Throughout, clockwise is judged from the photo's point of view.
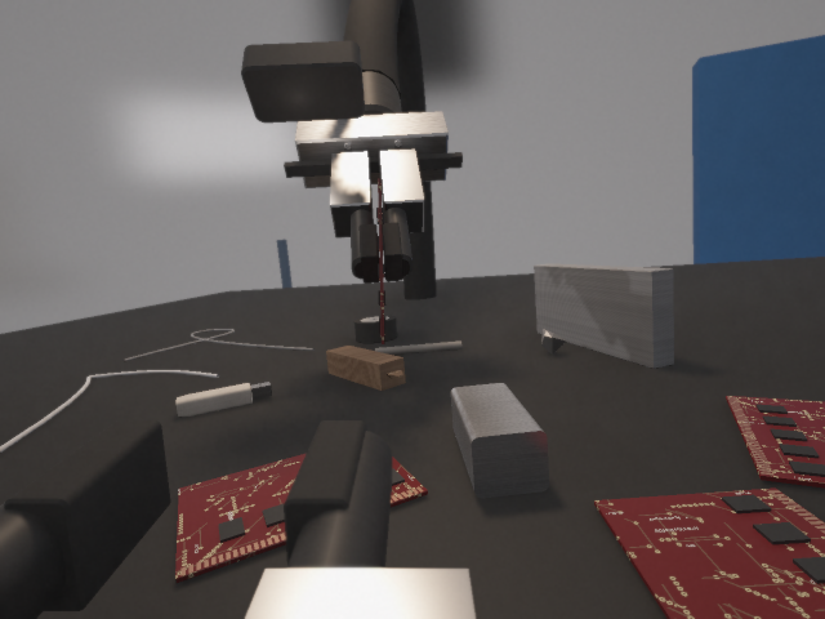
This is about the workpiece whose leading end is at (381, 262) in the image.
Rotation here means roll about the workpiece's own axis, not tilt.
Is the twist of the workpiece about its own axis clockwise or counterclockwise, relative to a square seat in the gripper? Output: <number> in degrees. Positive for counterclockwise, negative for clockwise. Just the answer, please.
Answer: -3
